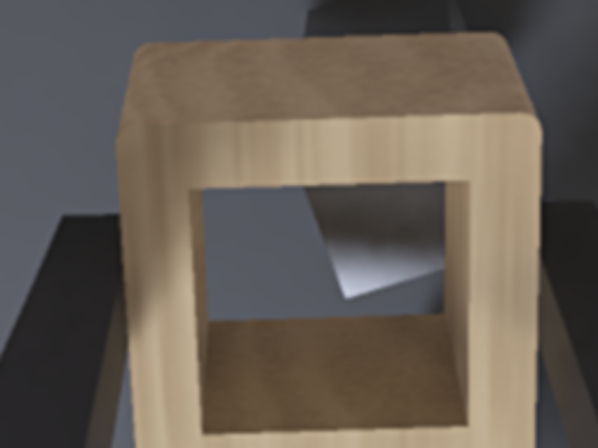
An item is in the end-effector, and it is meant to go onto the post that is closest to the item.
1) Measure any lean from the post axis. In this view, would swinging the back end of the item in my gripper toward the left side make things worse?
No
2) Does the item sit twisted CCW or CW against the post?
It sits twisted 18° CW.
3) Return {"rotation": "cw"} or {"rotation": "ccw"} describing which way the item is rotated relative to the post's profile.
{"rotation": "cw"}
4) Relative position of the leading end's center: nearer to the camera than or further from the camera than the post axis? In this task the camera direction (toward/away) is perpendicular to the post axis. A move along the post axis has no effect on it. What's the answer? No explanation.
Nearer
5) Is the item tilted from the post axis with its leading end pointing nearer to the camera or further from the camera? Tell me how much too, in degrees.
0°
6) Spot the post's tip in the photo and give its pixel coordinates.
(400, 196)
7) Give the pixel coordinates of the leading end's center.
(324, 208)
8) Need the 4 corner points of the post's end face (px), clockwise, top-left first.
(286, 145), (457, 90), (511, 247), (345, 298)
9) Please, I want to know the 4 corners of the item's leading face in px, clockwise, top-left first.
(132, 42), (507, 30), (502, 363), (153, 374)
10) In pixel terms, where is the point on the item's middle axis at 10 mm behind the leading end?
(328, 258)
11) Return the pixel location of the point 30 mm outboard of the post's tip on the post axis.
(401, 356)
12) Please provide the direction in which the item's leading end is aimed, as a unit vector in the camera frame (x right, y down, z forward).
[-0.01, -0.35, 0.94]
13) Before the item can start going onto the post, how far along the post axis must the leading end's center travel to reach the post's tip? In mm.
7.5 mm
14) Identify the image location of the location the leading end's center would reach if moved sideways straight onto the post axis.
(400, 231)
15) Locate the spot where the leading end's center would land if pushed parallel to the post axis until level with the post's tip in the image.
(327, 175)
